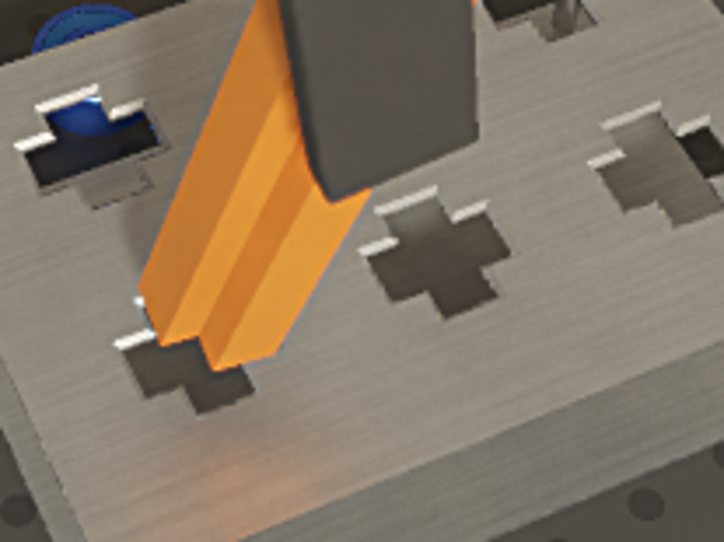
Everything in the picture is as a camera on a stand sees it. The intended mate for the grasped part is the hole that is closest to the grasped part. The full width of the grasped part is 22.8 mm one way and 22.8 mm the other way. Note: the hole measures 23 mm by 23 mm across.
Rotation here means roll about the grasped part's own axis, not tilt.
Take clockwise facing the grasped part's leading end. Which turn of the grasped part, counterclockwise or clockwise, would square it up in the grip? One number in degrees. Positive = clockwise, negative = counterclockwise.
0
